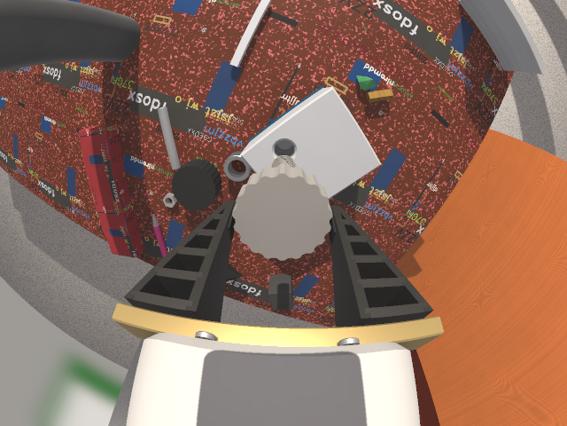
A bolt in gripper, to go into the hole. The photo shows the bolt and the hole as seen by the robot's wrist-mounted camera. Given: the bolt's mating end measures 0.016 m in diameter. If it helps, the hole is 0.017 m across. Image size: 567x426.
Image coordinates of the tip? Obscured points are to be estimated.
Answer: (284, 166)

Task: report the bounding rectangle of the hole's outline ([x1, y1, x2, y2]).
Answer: [274, 140, 294, 160]

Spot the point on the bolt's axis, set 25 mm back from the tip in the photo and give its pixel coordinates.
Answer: (283, 180)

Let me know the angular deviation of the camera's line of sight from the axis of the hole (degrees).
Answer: 14 degrees

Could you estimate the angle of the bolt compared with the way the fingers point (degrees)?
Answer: 14 degrees

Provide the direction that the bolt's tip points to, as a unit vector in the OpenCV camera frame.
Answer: [0.01, -0.48, 0.87]

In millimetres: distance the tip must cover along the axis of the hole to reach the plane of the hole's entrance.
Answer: Hard to tell when looking along the axis: probably 39 to 59 mm. A look from the side would help.

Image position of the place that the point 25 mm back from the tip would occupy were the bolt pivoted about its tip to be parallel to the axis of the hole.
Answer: (283, 180)

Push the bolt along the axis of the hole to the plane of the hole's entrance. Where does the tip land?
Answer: (284, 150)

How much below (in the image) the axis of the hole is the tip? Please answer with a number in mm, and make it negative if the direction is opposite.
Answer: 0.0
